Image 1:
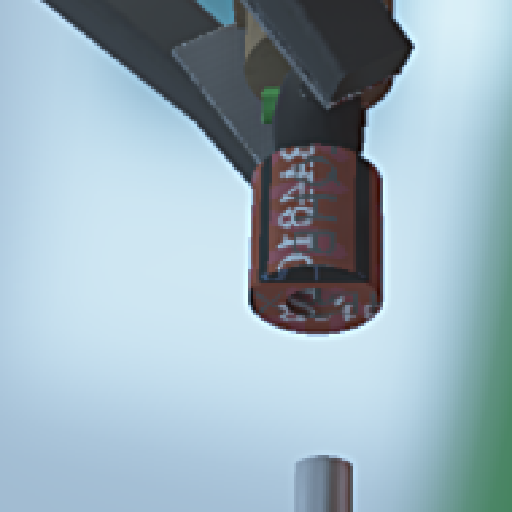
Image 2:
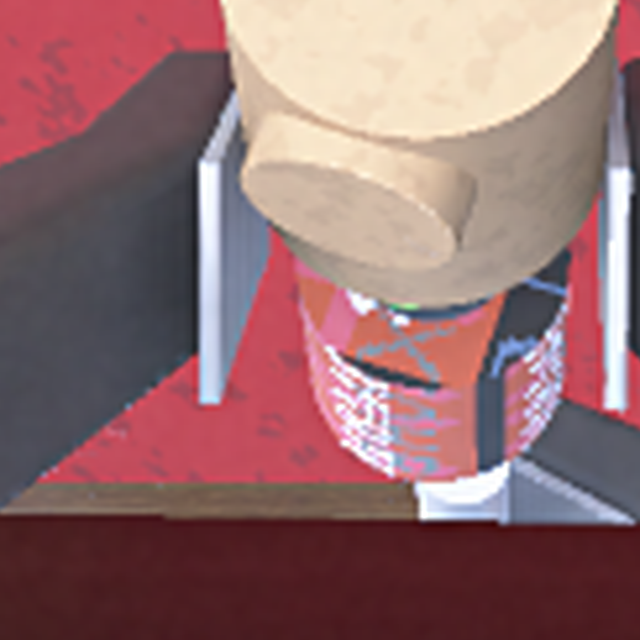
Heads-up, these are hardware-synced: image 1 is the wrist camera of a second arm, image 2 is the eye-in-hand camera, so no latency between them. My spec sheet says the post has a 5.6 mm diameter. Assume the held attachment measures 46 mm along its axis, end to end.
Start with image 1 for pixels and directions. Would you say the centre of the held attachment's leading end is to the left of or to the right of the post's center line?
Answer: Left

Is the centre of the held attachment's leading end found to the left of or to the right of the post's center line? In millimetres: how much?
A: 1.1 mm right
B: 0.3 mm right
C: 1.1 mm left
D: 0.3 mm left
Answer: C
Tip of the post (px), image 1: x=323, y=467
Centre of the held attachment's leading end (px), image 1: x=315, y=303
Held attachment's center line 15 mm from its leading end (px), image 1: x=317, y=179
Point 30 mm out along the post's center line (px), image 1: x=328, y=201
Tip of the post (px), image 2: x=462, y=458
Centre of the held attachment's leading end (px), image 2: x=438, y=362
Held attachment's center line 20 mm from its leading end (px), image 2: x=431, y=214
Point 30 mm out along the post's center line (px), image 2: x=457, y=264
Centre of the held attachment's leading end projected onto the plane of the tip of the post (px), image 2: x=443, y=472
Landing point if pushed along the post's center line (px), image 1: x=312, y=471
